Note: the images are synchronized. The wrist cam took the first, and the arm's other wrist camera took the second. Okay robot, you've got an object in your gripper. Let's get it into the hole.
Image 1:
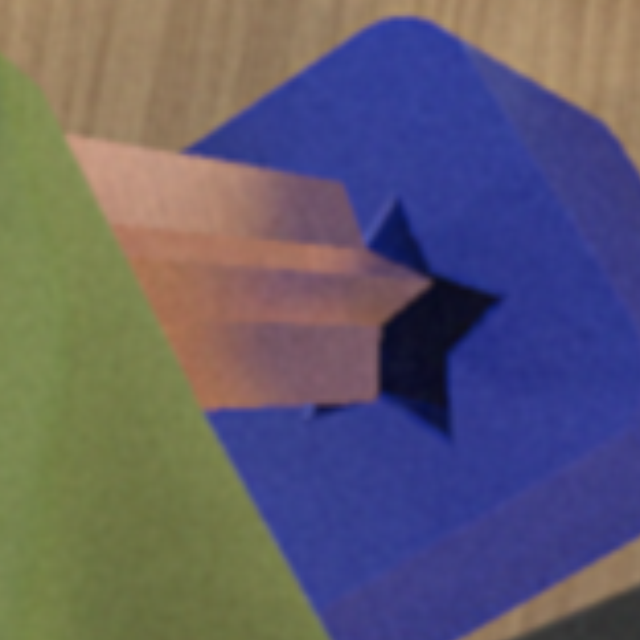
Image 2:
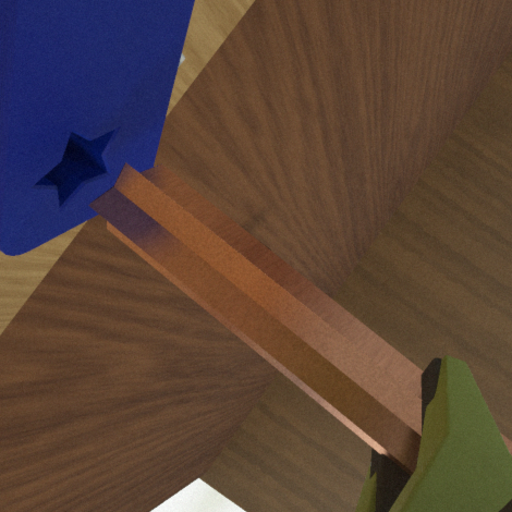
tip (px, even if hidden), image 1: (329, 293)
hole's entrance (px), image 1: (385, 322)
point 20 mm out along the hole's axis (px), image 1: (289, 294)
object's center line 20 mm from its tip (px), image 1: (234, 287)
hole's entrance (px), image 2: (80, 166)
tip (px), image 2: (125, 191)
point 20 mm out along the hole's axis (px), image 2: (157, 219)
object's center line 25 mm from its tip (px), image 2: (212, 262)
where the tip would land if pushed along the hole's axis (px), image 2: (86, 163)
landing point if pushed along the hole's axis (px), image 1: (377, 308)
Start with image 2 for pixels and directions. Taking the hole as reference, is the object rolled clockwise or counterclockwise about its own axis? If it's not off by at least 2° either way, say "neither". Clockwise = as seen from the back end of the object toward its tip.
clockwise
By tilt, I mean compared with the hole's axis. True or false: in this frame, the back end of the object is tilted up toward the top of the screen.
False
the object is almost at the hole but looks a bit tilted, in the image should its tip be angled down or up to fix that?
its tip should be angled down.
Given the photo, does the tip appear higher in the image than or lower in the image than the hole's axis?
higher
